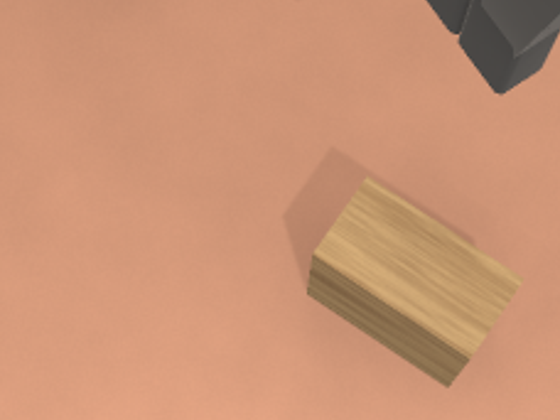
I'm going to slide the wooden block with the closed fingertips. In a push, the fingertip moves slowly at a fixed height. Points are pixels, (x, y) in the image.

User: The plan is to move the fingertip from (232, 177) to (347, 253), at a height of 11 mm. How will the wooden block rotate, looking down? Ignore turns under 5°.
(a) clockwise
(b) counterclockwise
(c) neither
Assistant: c
